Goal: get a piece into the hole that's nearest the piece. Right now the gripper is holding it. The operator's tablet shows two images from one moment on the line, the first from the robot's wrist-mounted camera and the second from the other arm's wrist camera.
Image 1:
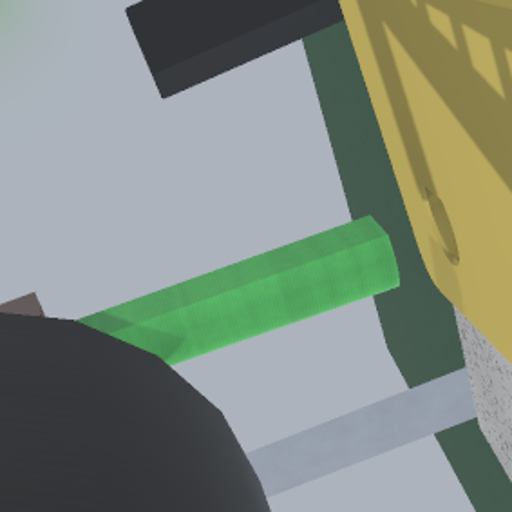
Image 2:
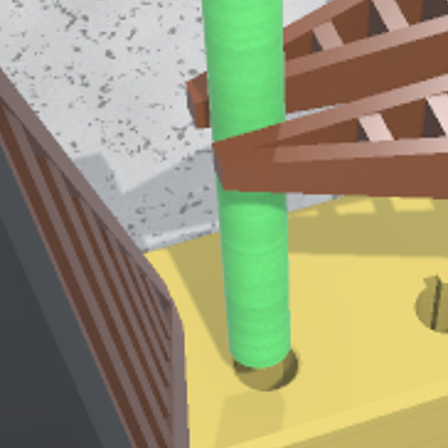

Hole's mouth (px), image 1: [438, 219]
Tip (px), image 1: [384, 246]
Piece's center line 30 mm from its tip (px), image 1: [134, 334]
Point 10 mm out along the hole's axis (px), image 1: [353, 254]
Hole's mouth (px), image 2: [266, 362]
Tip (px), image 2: [259, 343]
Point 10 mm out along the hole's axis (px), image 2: [265, 320]
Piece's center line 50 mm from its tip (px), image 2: [245, 64]
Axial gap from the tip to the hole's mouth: 0.0063 m
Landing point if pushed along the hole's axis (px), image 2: [260, 369]
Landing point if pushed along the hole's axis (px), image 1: [437, 224]
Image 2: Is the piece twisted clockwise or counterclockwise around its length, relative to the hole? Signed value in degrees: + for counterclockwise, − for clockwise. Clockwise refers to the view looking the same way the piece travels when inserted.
-2
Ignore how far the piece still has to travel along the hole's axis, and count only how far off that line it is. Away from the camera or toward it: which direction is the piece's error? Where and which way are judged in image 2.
Toward the camera.
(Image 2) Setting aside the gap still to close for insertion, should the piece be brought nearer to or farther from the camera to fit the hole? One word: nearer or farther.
farther
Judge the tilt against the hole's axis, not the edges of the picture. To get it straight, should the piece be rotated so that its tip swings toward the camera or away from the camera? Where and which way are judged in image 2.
Away from the camera
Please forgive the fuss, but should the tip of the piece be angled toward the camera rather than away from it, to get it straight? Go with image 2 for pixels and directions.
No
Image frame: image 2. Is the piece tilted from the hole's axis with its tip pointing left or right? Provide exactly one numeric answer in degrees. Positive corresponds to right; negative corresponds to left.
1
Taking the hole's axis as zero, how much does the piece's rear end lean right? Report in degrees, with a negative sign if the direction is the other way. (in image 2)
-1
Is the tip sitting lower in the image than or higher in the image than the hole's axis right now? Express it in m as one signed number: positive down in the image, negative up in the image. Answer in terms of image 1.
0.0005
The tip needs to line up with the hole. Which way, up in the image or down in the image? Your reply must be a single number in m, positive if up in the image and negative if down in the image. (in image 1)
0.0005
